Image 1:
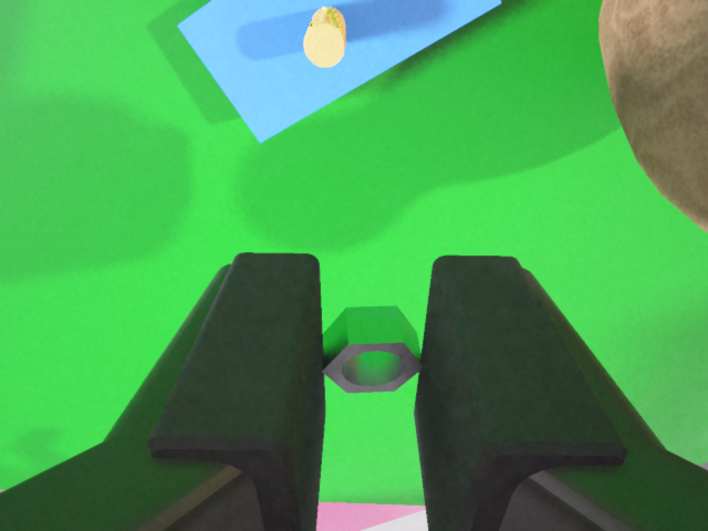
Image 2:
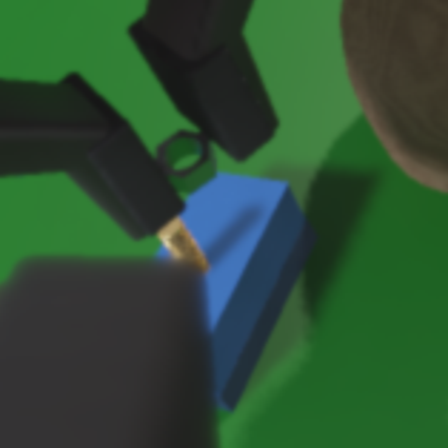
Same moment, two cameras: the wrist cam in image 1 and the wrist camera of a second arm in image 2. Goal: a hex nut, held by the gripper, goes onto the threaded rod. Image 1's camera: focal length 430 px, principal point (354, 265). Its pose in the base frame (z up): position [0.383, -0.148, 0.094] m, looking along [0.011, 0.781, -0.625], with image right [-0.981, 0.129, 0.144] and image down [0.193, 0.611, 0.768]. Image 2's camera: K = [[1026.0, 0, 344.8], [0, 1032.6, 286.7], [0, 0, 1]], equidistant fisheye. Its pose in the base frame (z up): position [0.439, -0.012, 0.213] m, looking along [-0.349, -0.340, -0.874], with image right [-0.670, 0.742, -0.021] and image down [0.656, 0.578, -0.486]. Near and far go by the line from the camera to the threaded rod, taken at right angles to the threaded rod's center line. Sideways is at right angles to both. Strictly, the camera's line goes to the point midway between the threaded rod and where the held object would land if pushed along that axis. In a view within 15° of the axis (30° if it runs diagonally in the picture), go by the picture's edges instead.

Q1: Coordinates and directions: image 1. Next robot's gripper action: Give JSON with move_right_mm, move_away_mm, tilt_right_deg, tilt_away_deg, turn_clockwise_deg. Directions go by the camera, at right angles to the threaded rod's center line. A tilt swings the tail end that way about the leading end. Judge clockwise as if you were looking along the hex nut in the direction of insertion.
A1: {"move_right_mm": -5.7, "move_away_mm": -24.4, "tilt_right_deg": -3, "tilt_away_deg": -7, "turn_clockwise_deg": 0}
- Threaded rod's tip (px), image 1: (324, 45)
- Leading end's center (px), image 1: (369, 331)
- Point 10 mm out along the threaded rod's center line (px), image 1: (321, 62)
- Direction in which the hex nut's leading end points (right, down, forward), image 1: [-0.06, -0.70, 0.71]
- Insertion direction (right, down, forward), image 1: [-0.02, -0.60, 0.80]
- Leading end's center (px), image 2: (190, 170)
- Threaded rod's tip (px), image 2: (168, 225)
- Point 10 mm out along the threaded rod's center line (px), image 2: (149, 196)
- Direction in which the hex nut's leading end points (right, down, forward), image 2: [0.16, 0.51, 0.85]
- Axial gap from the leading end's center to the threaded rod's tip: 31.2 mm
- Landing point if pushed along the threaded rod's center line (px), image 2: (250, 272)
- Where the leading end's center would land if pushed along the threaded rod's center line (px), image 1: (361, 201)
